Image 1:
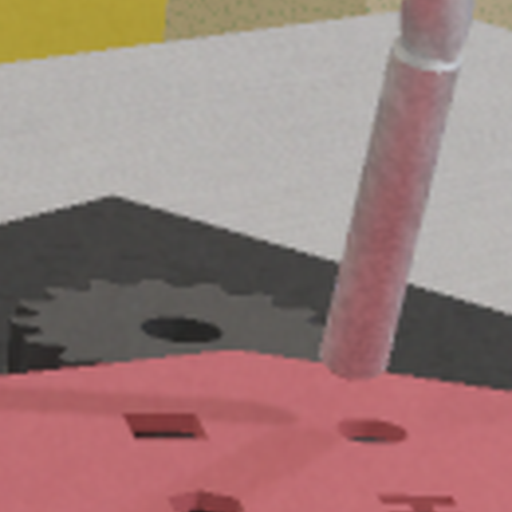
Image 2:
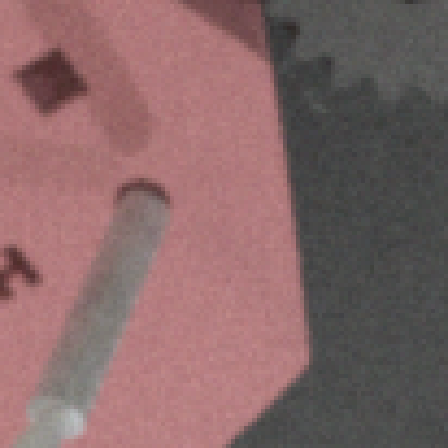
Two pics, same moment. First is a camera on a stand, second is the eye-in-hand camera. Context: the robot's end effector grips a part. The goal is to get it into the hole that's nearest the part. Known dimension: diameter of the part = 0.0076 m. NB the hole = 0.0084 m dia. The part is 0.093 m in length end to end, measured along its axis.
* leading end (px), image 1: [352, 364]
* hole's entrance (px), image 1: [370, 431]
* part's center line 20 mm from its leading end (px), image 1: [387, 217]
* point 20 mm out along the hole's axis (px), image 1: [390, 259]
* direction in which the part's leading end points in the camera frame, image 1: [-0.20, 0.78, 0.60]
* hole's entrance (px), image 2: [142, 203]
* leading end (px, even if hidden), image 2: [145, 208]
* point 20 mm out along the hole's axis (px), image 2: [140, 276]
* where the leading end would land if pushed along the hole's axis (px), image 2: [146, 184]
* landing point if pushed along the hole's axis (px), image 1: [345, 423]

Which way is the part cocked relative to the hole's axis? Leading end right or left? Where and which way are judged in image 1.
left

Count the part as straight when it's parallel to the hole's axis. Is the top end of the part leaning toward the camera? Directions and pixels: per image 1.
Yes

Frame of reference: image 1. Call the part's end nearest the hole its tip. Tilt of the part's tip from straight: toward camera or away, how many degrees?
Away, 18°
